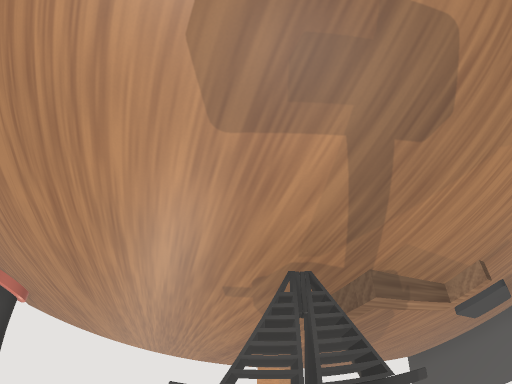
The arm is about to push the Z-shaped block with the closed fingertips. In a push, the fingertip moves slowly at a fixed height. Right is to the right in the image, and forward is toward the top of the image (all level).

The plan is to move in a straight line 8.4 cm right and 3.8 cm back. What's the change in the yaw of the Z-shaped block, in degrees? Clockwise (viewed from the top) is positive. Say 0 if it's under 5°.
0
